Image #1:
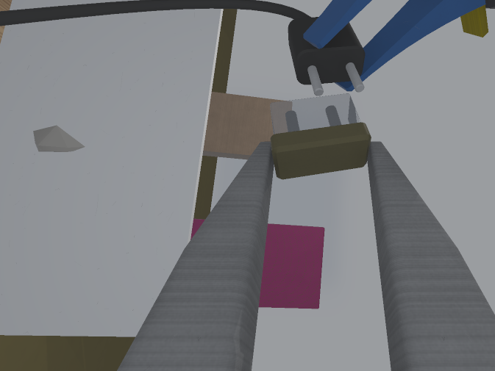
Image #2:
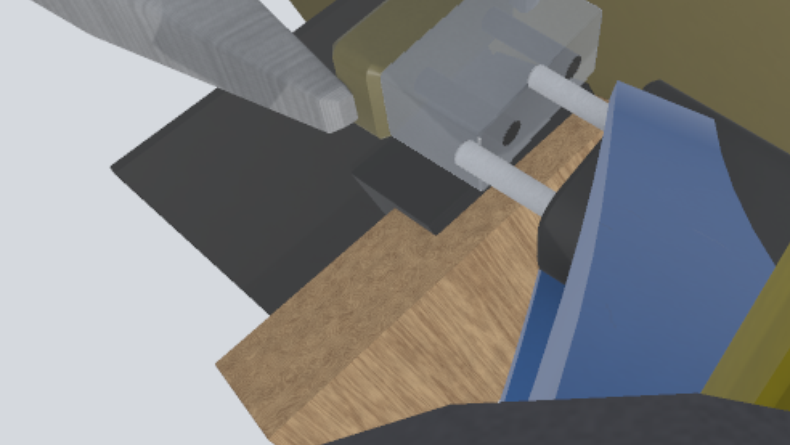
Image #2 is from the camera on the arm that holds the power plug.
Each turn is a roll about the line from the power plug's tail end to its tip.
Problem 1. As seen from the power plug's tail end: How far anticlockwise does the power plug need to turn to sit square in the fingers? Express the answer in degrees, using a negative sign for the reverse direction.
-32

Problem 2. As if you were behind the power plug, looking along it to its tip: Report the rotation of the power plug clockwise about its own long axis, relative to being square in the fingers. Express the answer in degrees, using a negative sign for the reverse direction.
-32

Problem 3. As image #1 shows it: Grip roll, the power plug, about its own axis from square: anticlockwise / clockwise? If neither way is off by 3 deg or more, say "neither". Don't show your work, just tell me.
clockwise

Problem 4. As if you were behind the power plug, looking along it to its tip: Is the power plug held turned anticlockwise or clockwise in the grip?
anticlockwise
